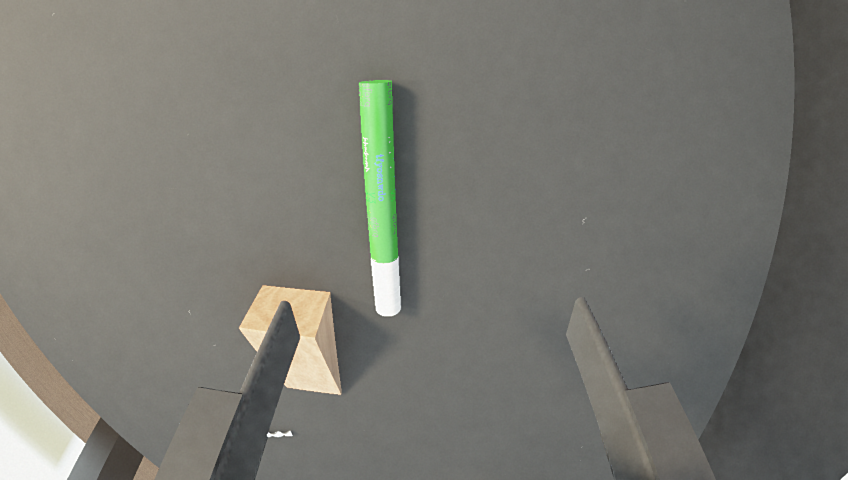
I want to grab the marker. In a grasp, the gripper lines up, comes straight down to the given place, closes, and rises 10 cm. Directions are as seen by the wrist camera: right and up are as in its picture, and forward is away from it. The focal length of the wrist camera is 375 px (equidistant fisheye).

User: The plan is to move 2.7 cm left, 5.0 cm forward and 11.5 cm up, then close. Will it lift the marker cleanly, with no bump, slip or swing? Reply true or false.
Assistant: false

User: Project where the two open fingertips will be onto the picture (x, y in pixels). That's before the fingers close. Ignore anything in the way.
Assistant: (286, 65) and (466, 54)

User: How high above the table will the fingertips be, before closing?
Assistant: 0.6 cm

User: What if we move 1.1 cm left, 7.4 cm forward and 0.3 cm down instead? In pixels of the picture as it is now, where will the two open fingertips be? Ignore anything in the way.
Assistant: (323, 297) and (496, 296)

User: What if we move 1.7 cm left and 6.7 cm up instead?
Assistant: (254, 122) and (519, 111)

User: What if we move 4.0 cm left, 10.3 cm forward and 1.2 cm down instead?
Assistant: (290, 302) and (436, 304)

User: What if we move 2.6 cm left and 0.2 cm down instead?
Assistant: (228, 322) and (492, 328)
